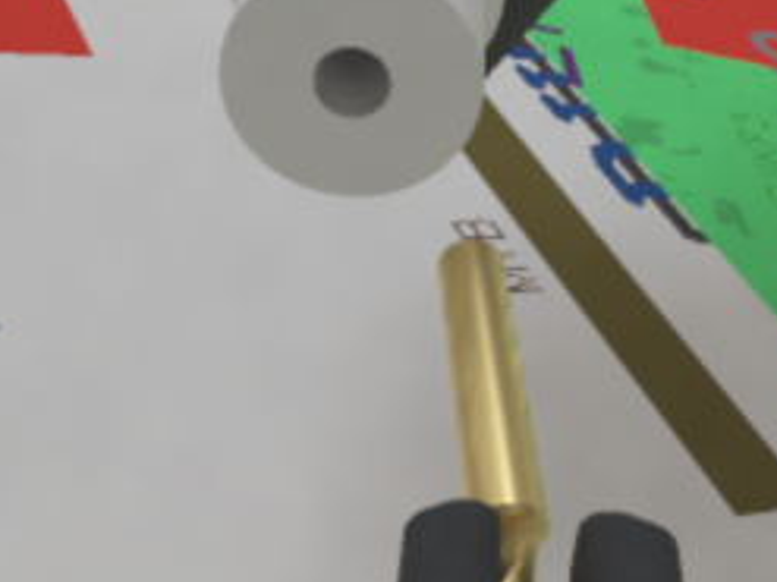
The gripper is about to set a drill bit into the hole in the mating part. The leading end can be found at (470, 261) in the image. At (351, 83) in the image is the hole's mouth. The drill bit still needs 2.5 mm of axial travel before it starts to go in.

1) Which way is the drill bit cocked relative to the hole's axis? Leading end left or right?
left
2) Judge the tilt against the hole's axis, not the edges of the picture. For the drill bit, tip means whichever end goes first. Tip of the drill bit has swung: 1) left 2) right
1
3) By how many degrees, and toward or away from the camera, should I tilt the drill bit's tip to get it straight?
4.4 degrees, away from the camera.
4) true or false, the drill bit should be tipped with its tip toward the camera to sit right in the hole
false
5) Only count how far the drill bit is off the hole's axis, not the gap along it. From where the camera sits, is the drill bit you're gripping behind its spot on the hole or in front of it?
Behind
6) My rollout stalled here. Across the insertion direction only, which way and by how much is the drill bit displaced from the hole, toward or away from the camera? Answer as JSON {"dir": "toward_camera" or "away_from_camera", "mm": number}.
{"dir": "away_from_camera", "mm": 11.0}
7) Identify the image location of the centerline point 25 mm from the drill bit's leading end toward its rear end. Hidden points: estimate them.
(511, 546)
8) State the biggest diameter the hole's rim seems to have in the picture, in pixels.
79 px
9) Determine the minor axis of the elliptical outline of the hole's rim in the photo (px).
70 px
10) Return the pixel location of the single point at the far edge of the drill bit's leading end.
(467, 282)
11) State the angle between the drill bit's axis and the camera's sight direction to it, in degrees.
38.0 degrees
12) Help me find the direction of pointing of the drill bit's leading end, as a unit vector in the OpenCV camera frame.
[-0.12, -0.61, 0.78]
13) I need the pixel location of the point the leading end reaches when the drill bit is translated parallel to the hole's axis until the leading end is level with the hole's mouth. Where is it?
(470, 241)
